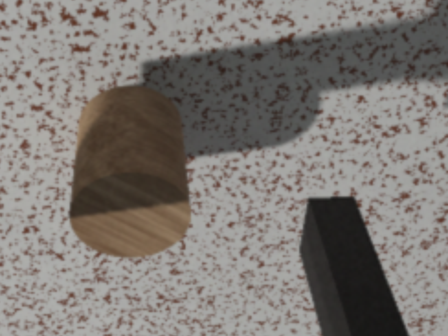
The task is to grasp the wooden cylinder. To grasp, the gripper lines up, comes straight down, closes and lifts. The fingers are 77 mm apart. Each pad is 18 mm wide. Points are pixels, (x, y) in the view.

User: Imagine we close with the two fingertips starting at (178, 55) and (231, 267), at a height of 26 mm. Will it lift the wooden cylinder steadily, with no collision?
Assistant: No.
